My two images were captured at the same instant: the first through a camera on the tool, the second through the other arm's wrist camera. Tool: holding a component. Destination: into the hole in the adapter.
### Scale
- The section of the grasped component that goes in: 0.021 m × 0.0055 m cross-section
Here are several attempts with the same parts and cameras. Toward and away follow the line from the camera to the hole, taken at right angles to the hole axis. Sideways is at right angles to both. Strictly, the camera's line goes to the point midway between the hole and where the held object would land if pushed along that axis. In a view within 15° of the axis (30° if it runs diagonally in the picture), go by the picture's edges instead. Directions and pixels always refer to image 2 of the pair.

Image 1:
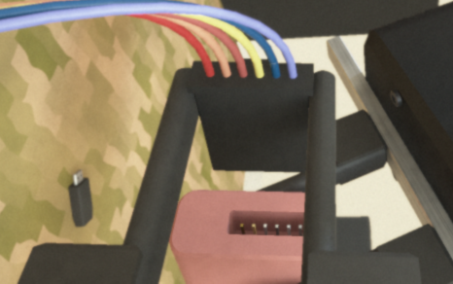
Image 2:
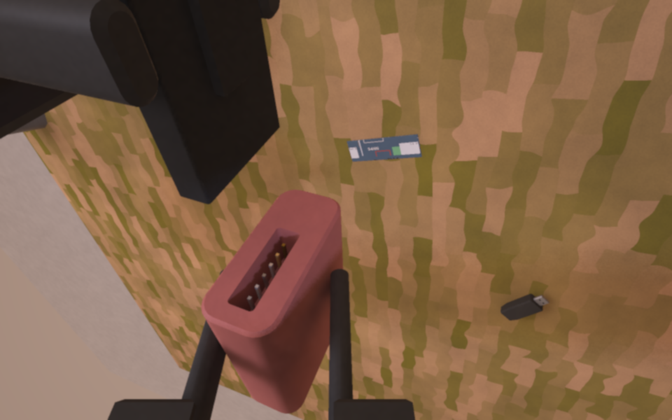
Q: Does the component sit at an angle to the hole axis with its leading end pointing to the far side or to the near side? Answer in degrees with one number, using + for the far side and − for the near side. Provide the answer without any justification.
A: 0
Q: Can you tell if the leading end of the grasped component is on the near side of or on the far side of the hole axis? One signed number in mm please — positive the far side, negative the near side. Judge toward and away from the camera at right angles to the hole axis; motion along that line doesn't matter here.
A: 0
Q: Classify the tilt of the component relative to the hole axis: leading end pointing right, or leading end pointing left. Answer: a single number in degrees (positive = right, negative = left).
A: 0
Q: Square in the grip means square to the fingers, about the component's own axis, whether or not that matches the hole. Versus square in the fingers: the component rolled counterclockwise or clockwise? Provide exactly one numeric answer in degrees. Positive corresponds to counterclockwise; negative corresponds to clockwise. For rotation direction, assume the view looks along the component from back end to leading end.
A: 0

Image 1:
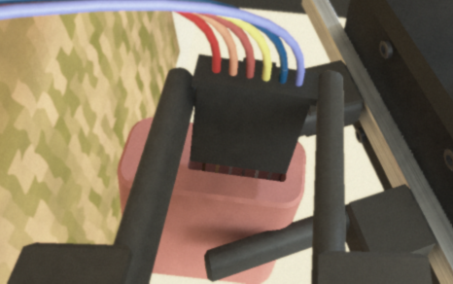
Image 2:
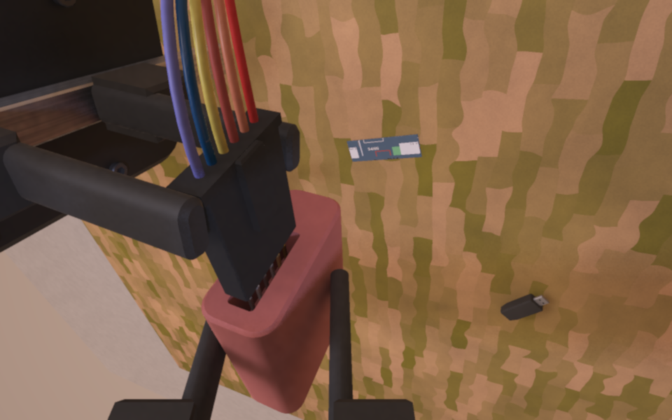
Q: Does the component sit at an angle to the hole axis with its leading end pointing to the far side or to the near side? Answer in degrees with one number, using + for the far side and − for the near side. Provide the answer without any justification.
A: 0
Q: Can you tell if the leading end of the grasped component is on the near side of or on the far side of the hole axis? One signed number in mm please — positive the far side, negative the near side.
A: 0
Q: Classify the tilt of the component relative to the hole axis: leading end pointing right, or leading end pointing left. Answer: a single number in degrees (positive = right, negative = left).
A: 0
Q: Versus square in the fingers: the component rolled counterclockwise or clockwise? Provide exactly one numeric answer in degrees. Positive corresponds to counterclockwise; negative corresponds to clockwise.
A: 0

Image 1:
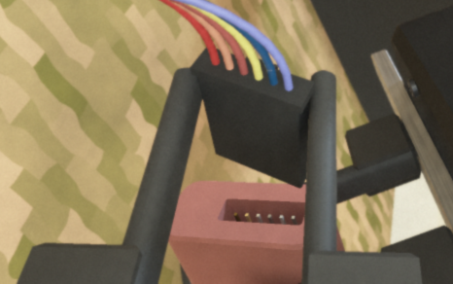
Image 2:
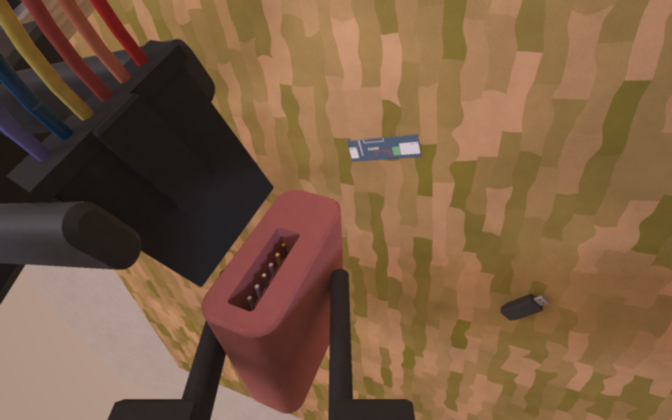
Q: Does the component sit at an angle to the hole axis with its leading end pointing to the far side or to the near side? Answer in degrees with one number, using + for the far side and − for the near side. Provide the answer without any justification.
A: +4
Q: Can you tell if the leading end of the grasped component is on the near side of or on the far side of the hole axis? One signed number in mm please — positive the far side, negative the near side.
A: -4
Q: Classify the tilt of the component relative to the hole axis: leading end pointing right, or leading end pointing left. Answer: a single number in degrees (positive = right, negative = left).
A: +18
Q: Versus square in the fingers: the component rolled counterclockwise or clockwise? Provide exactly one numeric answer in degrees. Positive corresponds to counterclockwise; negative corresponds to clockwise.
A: -22

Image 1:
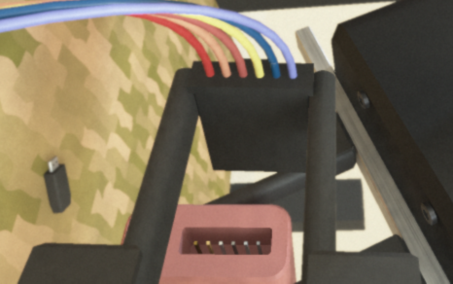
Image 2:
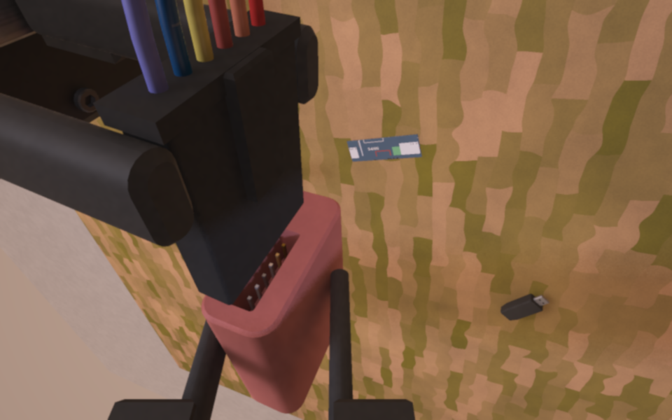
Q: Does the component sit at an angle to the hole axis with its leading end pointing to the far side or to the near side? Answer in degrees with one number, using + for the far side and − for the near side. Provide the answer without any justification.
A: +3
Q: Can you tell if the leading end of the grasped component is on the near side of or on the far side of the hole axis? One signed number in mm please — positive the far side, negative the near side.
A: -13
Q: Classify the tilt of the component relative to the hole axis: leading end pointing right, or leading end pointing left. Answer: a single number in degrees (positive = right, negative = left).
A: -3
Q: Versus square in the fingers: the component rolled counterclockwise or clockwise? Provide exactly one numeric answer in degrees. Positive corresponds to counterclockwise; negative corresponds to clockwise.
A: 0

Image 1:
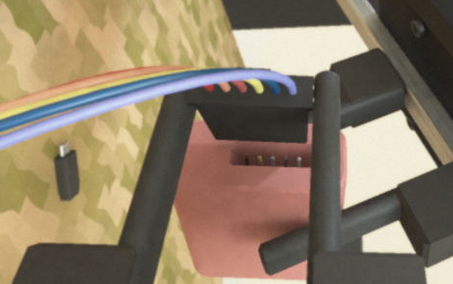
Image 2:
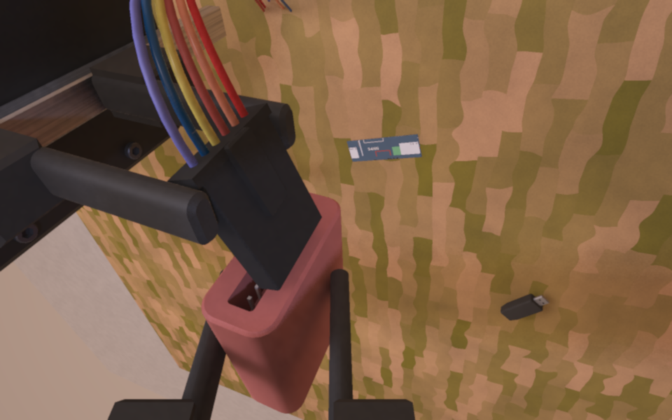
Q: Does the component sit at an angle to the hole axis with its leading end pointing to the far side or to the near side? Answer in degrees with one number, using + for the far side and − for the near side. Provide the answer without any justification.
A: -12
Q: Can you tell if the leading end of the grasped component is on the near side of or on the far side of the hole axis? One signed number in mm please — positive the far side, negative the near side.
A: 0
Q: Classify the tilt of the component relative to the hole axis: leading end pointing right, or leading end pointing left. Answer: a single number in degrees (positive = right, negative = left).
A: +16
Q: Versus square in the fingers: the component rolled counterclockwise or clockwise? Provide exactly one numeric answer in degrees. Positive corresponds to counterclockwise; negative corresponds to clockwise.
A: -1
